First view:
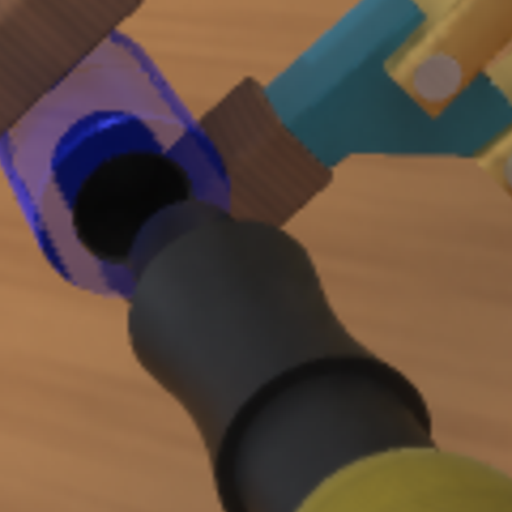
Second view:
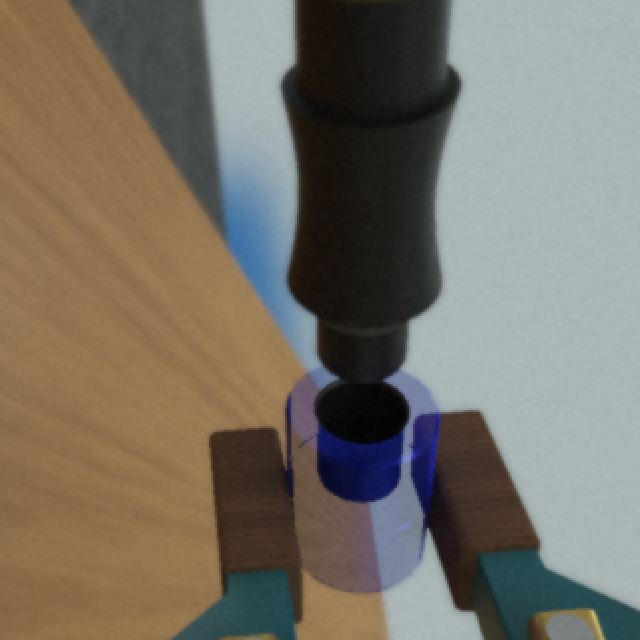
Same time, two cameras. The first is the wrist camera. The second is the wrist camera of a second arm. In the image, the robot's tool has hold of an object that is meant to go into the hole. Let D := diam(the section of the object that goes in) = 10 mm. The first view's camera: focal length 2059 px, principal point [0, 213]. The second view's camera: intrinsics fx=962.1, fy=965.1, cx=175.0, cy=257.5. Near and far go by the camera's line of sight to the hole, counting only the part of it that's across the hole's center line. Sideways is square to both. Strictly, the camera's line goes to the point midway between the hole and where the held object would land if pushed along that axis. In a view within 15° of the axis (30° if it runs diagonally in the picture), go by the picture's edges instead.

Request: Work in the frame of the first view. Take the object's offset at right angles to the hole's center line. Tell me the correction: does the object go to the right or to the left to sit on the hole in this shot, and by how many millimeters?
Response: To the left, 1.8 millimeters
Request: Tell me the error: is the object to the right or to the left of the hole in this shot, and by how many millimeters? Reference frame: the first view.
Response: To the right, 1.8 millimeters
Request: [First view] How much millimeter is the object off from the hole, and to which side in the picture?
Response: 1.8 mm to the right
